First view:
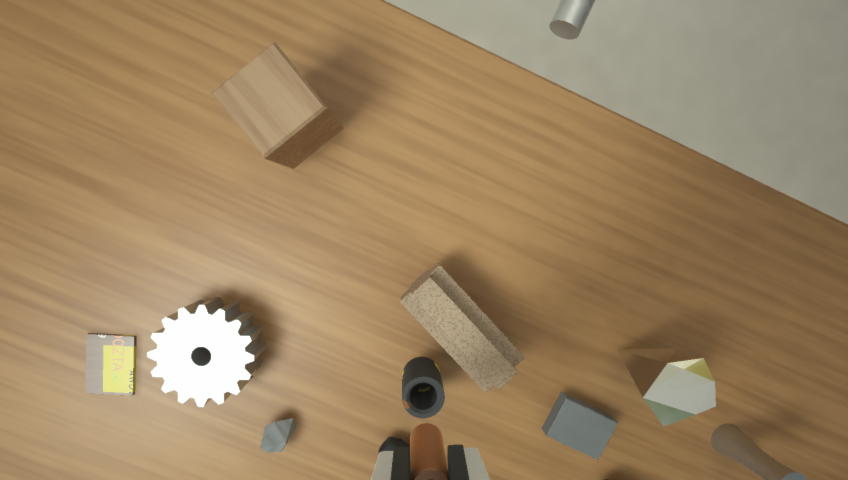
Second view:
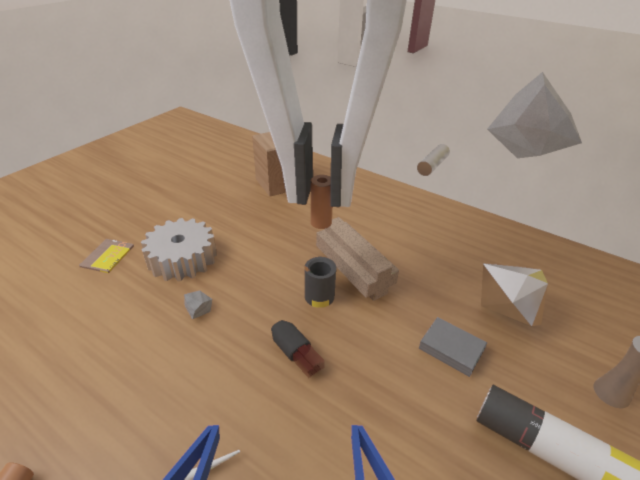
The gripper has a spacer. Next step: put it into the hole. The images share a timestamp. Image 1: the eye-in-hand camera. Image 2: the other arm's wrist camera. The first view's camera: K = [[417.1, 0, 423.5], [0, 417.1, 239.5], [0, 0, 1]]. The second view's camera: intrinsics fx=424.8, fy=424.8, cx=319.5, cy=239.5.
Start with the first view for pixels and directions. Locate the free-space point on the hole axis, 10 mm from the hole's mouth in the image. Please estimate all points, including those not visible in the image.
(424, 407)
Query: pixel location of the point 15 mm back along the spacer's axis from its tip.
(428, 461)
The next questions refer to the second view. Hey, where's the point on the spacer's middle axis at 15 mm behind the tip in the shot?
(321, 201)
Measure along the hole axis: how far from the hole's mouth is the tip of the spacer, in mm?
36 mm
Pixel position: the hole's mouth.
(320, 267)
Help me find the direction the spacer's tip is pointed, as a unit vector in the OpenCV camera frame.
[-0.02, 0.77, 0.63]
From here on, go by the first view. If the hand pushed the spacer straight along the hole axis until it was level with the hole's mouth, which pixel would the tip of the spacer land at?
(422, 397)
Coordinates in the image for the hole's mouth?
(423, 397)
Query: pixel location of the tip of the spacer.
(426, 438)
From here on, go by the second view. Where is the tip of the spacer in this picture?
(321, 222)
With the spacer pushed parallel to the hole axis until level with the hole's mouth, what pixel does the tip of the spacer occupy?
(319, 267)
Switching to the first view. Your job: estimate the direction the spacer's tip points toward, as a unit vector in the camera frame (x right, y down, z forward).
[-0.04, -0.07, 1.00]
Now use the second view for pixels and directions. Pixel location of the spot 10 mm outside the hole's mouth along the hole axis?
(320, 255)
